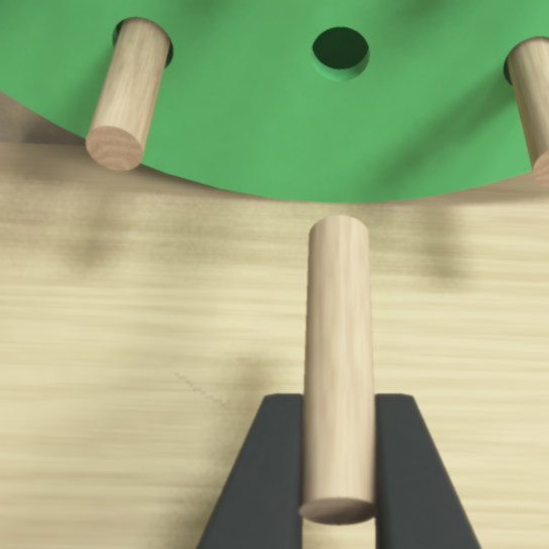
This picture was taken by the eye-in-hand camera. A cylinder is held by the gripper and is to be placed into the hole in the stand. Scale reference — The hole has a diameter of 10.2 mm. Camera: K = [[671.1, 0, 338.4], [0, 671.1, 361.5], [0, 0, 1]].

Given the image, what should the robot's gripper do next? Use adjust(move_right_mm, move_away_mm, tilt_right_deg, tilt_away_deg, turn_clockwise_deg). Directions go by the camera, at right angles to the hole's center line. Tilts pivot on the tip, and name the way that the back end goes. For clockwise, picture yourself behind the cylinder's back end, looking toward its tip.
adjust(0.3, 0.9, 0, 0, 0)
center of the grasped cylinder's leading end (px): (338, 237)
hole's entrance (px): (340, 55)
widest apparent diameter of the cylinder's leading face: 60 px
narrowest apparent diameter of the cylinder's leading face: 42 px
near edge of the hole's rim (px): (340, 26)
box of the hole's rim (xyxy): [311, 26, 369, 81]
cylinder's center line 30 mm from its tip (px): (338, 434)
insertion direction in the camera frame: [0.00, -0.84, 0.55]
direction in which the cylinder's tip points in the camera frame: [0.00, -0.84, 0.55]

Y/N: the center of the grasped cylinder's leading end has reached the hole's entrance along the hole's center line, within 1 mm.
no
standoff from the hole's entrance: 44 mm
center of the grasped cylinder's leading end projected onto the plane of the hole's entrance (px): (338, 50)
